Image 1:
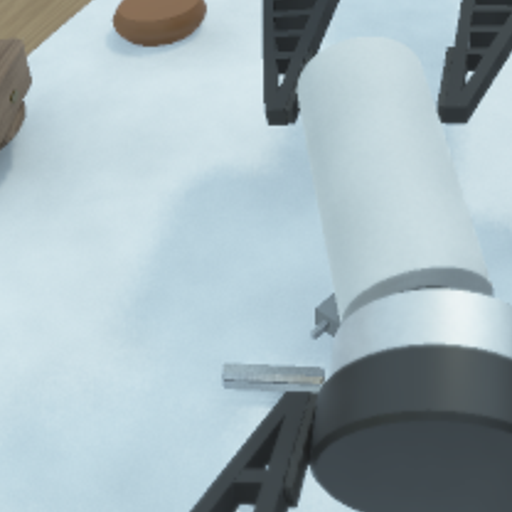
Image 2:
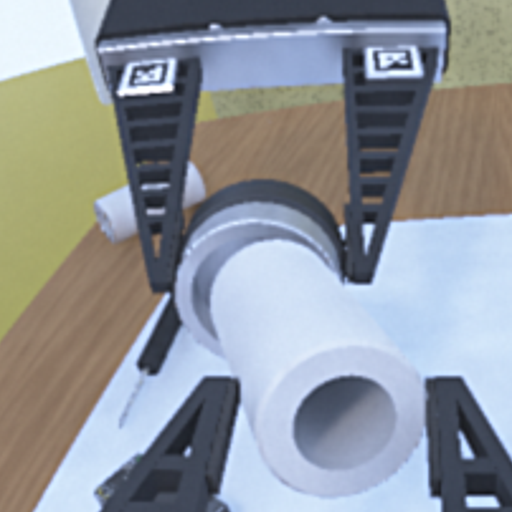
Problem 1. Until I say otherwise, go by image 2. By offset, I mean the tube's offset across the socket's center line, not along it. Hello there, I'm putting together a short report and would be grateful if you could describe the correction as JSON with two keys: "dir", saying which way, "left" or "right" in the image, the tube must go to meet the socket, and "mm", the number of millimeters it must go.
{"dir": "left", "mm": 4}

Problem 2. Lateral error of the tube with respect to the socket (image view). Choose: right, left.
Right

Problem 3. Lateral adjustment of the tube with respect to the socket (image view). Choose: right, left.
Left

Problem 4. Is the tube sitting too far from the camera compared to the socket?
No

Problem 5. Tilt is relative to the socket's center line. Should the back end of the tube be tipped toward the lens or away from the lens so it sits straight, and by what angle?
Away from the lens, 11°

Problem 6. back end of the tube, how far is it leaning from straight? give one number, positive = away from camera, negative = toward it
-11°

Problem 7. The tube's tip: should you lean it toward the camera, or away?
toward

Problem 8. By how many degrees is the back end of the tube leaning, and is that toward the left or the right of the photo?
12°, toward the right.
